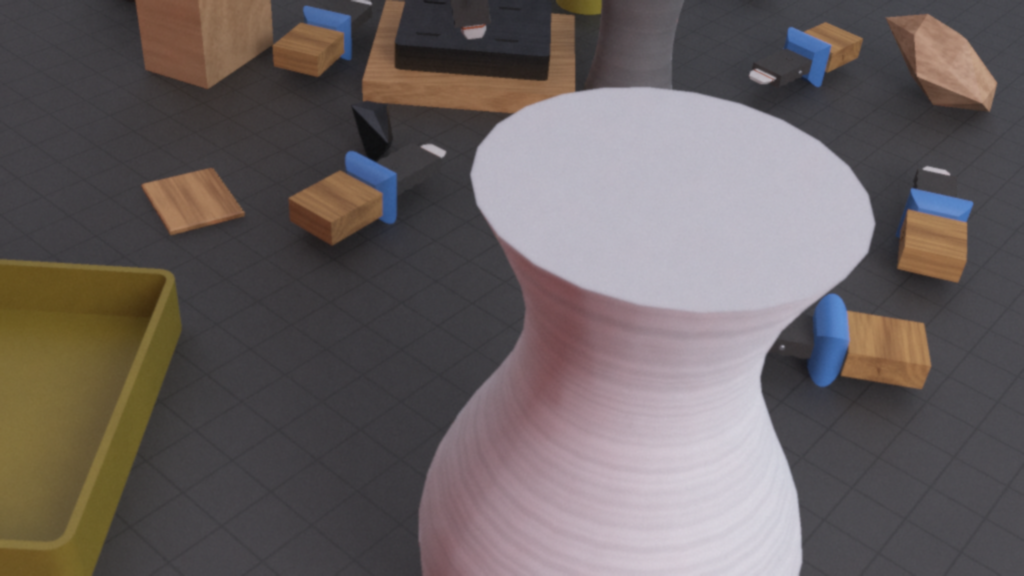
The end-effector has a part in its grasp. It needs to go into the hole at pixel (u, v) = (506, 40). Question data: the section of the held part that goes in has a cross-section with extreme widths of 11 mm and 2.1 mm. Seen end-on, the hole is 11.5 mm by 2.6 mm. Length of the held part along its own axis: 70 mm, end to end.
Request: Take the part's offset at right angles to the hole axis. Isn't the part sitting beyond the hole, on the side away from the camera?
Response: No
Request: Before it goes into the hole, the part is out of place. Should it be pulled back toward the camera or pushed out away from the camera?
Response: Pushed out
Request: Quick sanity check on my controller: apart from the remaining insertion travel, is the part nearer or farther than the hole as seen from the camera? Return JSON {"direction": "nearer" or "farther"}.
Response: {"direction": "nearer"}
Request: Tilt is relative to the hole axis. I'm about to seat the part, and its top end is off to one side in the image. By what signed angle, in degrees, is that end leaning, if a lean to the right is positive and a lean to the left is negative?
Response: -10°
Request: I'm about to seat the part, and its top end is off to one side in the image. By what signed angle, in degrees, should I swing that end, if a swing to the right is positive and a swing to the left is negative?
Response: 10°
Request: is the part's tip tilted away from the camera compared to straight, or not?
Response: yes
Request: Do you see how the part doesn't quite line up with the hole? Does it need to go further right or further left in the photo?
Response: It needs to go further right.
